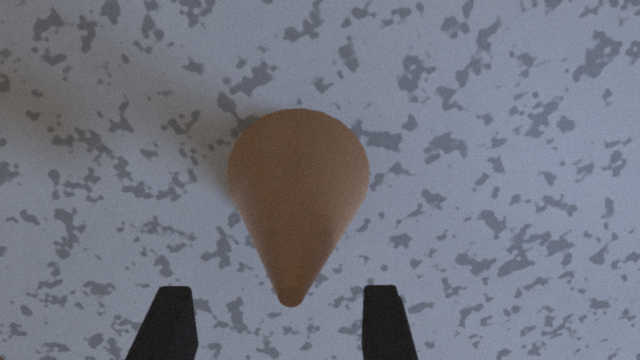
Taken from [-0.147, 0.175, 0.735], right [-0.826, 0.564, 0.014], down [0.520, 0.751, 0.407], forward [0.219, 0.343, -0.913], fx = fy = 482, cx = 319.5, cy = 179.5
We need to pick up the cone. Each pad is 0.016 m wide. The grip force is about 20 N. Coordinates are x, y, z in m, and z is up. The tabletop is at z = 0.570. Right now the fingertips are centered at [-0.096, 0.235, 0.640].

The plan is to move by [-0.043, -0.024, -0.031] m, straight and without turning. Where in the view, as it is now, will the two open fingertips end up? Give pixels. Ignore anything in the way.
[286, 105] and [438, 105]

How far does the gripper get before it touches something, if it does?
All the way

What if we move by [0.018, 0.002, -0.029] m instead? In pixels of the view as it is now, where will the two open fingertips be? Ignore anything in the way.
[176, 285] and [308, 284]

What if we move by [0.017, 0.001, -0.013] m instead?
[163, 315] and [309, 314]

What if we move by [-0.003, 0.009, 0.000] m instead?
[227, 334] and [390, 332]

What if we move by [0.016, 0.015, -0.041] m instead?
[215, 287] and [335, 286]

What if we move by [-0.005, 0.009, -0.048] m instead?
[255, 235] and [375, 234]
